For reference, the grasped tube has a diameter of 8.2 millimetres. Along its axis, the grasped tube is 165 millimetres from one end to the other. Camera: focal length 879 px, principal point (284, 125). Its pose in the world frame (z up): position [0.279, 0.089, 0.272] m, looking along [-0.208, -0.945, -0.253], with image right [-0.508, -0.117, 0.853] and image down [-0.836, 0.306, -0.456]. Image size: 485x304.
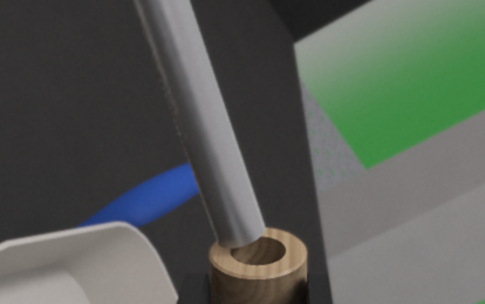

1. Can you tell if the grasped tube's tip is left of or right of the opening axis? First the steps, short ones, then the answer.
Tip at (241, 234), opening at (258, 250)
Gap along the axis ≈ 1.7 mm
Pushed straight in, it lands at (241, 243)
Its miss has a component of 16.3 px left
Scale that way ≈ 6.09 px/mm
Offset = 16.3 / 6.09 = 2.7 mm
Answer: left

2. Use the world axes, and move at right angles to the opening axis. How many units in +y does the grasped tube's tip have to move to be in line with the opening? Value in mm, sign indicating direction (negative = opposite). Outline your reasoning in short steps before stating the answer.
Move right ≈ 2.7 mm, along [-0.50, -0.16, 0.85]
Move away from the camera ≈ -2.3 mm, along [0.16, -0.98, -0.09]
y: 2.7 × -0.16 + -2.3 × -0.98 = 1.8 mm
Answer: 1.8

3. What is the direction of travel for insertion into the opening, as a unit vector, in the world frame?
[-0.85, -0.09, -0.52]

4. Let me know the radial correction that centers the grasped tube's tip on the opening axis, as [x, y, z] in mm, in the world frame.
[-1.7, 1.8, 2.5]

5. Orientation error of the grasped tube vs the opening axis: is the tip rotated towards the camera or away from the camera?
towards

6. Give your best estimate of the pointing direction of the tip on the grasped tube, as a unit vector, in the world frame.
[-0.96, -0.08, -0.26]

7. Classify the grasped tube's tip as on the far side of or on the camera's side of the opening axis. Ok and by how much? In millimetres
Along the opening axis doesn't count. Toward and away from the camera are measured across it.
2.3 mm to the far side

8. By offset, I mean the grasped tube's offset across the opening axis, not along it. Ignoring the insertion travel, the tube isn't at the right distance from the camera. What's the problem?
It's too far from the camera.
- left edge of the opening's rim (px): (229, 251)
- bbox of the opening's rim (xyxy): [230, 236, 285, 265]
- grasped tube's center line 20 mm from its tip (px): (203, 125)
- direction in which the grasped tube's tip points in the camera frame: [0.28, 0.90, 0.34]
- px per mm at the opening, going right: 6.1
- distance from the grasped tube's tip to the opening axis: 3.5 mm
